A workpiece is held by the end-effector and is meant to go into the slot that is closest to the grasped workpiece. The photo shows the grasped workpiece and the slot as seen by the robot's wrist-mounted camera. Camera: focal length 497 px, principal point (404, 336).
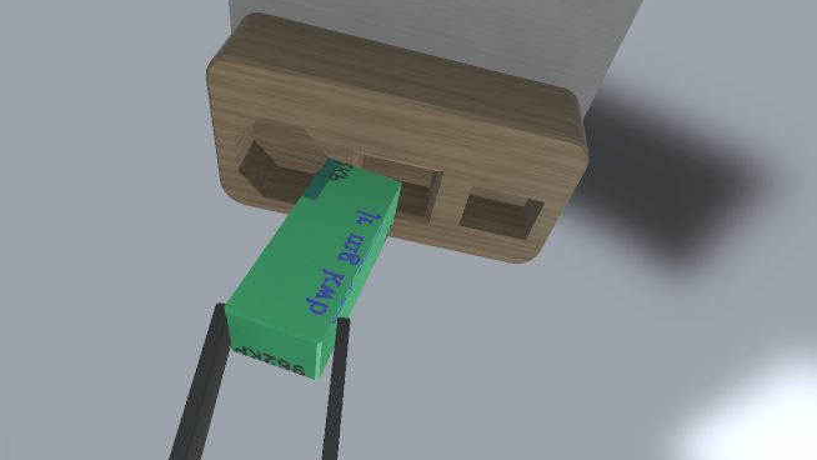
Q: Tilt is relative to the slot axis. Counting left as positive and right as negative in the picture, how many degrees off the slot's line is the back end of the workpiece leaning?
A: 10°

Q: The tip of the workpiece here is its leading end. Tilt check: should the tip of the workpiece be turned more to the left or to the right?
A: left

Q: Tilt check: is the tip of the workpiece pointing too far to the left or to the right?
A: right

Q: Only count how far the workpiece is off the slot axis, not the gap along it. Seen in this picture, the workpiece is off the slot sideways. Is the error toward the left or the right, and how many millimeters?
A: Toward the left, 11.3 mm

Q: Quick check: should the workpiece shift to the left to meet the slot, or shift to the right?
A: It should shift to the right.

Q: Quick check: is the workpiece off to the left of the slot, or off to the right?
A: It's off to the left.
